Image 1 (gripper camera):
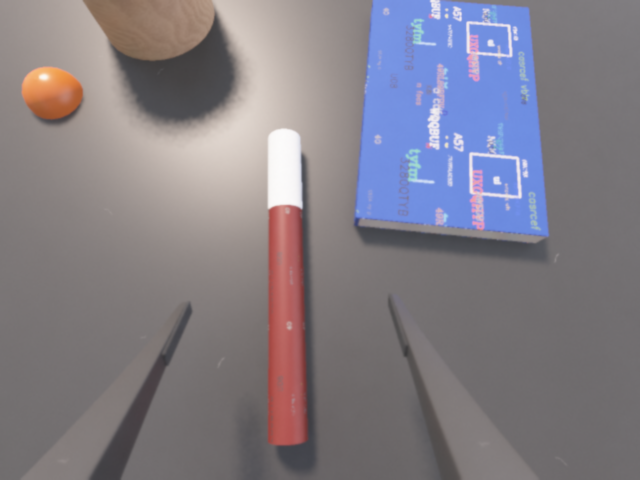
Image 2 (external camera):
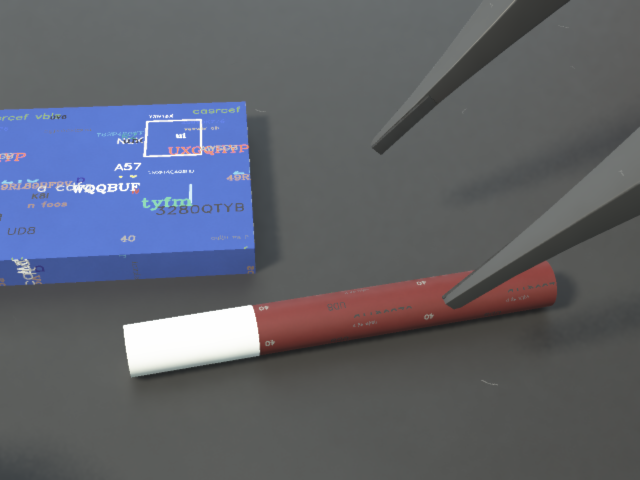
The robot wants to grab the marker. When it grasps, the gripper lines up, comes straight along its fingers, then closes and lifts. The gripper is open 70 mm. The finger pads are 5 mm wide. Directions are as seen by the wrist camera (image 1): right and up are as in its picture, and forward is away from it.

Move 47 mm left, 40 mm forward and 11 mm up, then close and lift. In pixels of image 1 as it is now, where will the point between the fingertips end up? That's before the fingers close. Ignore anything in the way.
(196, 263)

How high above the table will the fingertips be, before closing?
7 mm

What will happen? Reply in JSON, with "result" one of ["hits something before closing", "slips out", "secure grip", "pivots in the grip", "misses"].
{"result": "hits something before closing"}

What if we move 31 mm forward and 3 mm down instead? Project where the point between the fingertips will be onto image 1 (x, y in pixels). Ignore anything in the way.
(295, 297)
